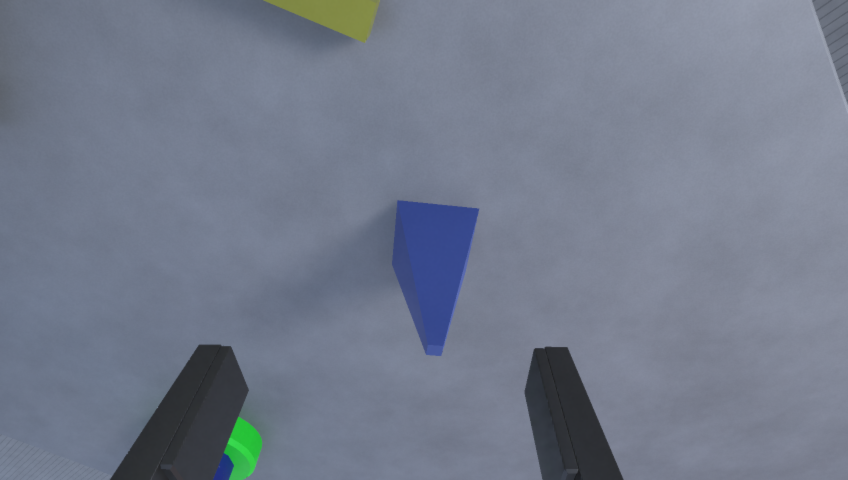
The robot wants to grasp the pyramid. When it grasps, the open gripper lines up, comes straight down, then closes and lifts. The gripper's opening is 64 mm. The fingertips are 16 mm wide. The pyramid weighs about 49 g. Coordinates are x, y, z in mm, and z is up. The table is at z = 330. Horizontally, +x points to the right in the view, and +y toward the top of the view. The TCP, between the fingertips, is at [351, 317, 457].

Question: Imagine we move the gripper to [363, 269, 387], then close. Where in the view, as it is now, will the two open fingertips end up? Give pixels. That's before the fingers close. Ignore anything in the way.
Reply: [357, 303] and [508, 304]

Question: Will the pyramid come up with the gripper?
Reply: Yes
